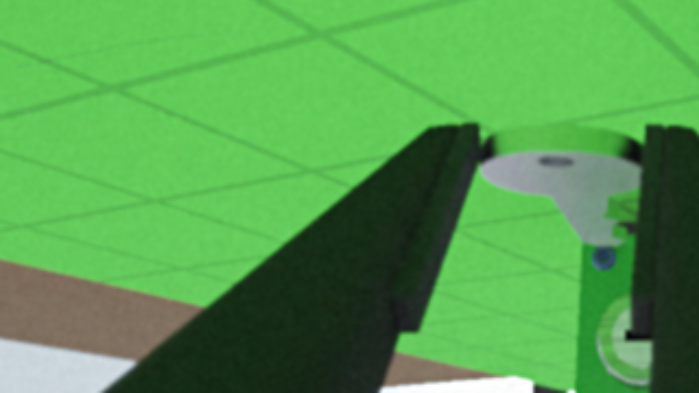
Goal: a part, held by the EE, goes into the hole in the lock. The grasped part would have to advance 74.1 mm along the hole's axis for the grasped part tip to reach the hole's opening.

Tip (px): (608, 239)
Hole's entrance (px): (642, 335)
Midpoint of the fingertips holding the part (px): (563, 137)
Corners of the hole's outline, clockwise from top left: (624, 329), (660, 329), (660, 341), (624, 342)
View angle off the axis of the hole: 11°
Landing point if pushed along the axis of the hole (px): (638, 333)
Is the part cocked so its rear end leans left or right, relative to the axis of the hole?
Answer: Left
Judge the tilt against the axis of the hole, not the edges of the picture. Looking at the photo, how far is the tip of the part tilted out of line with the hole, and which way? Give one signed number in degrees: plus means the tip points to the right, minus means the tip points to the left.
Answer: 2°
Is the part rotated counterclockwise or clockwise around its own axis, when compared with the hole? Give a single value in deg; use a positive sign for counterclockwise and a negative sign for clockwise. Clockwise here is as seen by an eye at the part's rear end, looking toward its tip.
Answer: 0
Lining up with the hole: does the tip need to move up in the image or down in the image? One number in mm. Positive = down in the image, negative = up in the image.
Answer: 0.5
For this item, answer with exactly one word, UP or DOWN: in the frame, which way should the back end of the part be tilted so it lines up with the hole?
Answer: UP
